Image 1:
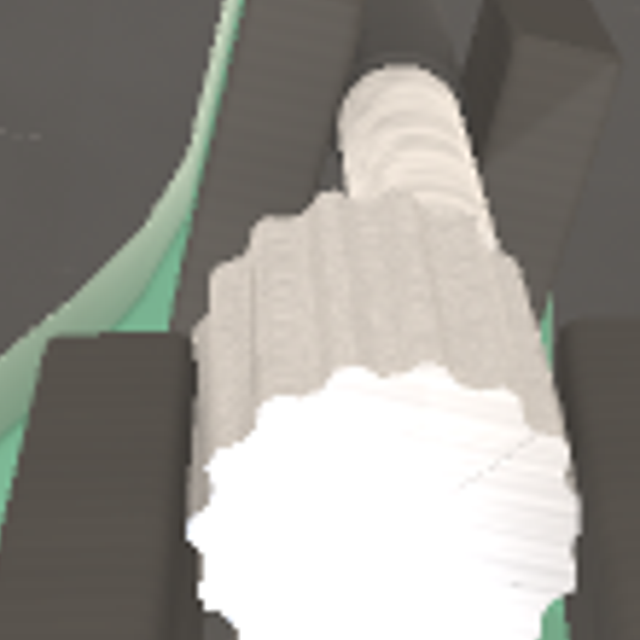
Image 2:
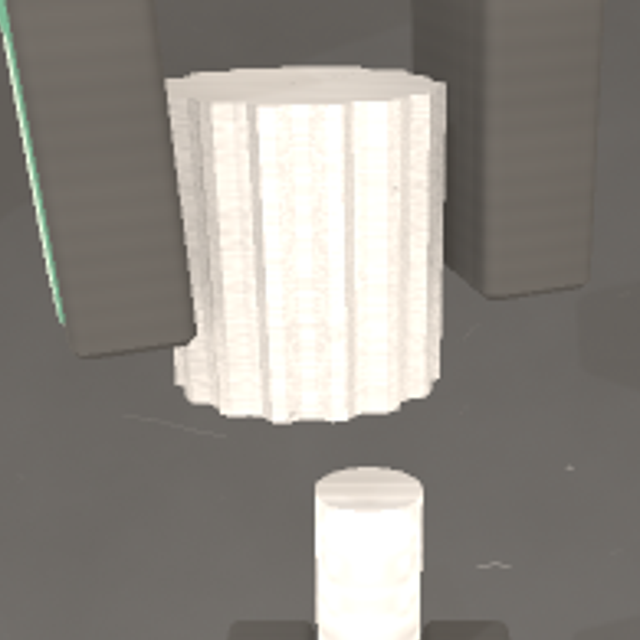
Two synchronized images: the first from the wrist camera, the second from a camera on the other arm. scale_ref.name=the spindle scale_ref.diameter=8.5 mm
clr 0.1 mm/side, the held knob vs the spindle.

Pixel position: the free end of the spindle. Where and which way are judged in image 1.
[430, 266]
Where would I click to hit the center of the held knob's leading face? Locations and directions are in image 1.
[365, 344]
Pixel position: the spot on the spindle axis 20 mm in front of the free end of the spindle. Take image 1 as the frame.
[465, 432]
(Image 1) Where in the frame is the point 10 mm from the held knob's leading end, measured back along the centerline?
[377, 434]
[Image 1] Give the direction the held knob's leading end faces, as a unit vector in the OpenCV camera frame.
[-0.08, -0.45, 0.89]
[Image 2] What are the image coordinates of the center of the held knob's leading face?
[308, 374]
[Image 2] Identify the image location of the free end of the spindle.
[368, 489]
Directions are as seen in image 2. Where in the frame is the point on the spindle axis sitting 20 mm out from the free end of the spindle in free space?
[368, 231]
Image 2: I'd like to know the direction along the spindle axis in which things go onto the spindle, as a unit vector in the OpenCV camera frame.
[0.00, 0.87, 0.50]
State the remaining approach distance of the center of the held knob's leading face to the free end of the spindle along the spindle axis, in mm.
9.8 mm
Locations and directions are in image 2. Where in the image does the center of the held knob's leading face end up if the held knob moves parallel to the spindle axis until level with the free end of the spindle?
[311, 495]
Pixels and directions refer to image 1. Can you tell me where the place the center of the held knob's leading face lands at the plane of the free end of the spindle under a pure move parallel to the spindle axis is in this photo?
[354, 268]
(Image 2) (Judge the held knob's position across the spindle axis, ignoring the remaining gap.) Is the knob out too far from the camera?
No
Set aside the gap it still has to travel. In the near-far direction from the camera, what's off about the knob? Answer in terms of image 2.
It's too near the camera.
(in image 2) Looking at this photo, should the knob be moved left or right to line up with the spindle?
It should be moved right.
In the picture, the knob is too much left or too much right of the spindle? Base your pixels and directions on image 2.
Too much left
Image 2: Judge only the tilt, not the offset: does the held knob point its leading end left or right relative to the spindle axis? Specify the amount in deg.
0°
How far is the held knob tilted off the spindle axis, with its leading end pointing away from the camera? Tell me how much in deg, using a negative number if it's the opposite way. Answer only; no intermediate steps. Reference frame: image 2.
0
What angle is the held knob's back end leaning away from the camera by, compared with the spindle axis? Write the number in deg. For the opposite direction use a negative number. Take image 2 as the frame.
0
